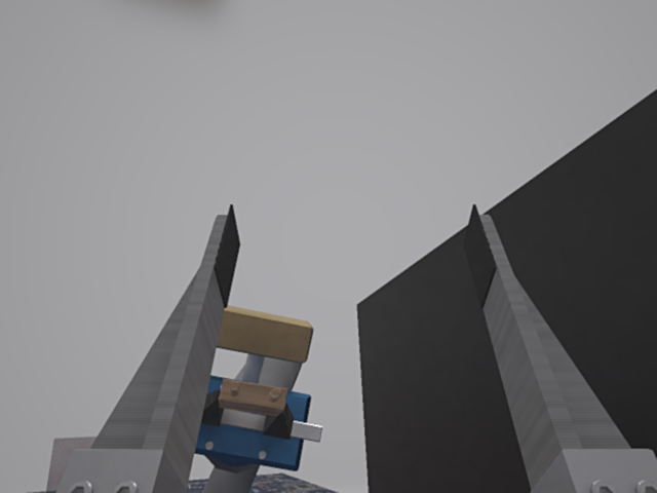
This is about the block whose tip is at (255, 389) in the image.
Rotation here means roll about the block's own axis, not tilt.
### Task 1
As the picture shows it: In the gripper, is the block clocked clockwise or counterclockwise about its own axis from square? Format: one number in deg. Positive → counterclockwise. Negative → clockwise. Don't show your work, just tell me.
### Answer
2
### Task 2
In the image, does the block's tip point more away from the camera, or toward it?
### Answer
toward
